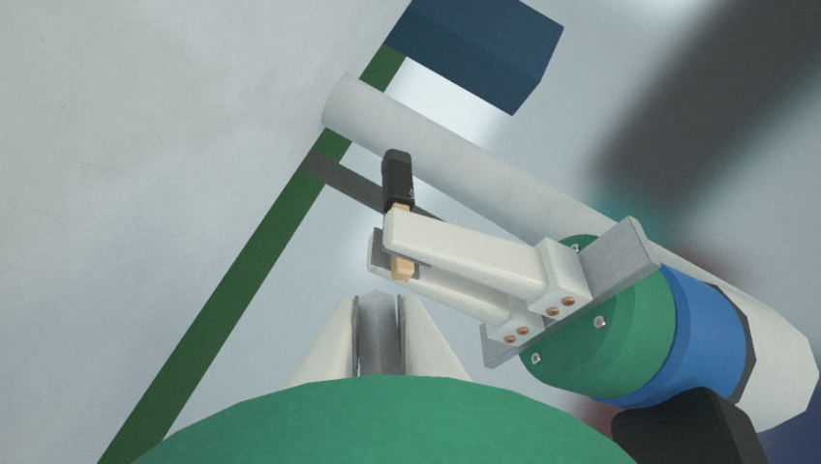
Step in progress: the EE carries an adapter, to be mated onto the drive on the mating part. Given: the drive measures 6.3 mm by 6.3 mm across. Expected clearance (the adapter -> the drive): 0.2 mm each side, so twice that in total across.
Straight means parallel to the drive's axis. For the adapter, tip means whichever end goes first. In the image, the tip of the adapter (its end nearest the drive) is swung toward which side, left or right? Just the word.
left
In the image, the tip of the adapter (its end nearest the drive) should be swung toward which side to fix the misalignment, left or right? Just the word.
right
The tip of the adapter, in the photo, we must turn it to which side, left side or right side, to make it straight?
right
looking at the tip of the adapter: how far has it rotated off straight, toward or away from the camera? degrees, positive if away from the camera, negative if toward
+8°
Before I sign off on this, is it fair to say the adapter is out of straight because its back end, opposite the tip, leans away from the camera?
No
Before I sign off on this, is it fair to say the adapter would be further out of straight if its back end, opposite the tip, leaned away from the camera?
No
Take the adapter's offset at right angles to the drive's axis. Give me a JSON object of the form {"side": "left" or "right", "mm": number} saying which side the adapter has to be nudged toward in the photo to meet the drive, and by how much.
{"side": "right", "mm": 9.0}
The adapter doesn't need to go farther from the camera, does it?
Yes, it does.
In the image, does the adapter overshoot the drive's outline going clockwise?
No.
